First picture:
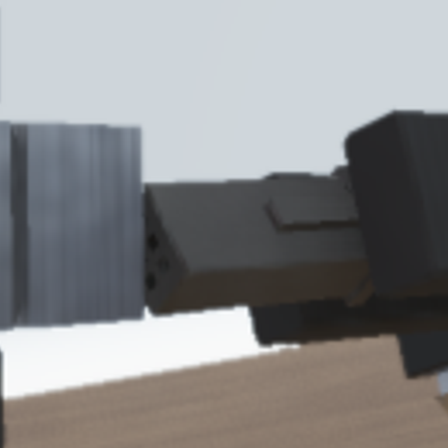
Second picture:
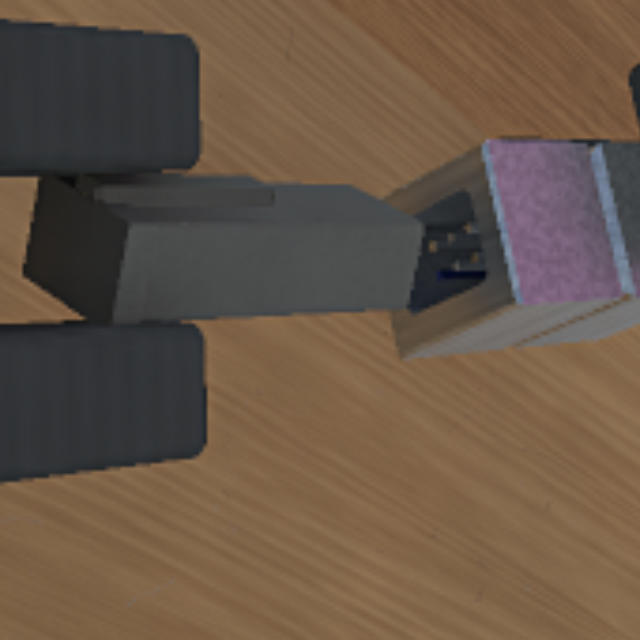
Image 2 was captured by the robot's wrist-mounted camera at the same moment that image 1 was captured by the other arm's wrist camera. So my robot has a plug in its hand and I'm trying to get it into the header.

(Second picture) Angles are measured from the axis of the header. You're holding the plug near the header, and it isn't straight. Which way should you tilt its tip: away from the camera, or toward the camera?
toward
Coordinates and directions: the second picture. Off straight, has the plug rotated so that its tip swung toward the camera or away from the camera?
Away from the camera
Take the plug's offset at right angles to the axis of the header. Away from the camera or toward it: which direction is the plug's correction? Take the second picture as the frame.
Toward the camera.
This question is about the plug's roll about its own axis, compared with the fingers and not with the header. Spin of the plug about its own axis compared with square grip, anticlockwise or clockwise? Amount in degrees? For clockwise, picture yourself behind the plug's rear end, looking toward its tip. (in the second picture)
clockwise, 20°
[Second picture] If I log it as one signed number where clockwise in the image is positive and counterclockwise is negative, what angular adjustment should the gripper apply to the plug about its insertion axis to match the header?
-36°
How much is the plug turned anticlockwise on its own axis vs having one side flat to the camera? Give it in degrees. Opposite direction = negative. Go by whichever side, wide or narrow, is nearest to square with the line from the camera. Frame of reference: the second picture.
-20
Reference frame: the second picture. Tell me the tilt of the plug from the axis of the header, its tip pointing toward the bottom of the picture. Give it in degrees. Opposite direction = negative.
+1
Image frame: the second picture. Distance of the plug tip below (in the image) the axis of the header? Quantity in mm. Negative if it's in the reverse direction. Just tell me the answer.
-0.7
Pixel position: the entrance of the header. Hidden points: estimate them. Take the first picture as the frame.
[100, 224]
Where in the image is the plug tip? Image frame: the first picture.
[146, 250]
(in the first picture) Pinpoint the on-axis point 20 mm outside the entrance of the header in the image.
[282, 221]
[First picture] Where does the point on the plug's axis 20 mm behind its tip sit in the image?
[321, 237]
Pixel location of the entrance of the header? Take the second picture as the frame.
[438, 252]
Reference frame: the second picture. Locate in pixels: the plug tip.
[379, 246]
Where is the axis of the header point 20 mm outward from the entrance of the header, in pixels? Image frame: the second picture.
[204, 262]
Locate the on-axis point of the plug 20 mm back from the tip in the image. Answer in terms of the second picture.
[138, 249]
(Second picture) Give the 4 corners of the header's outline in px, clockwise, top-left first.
[390, 226], [468, 186], [489, 280], [409, 317]
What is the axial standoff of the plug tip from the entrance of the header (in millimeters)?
3.6 mm
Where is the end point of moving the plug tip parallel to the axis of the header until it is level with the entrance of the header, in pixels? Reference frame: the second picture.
[417, 244]
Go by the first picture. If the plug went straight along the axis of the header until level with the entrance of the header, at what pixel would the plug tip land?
[110, 252]
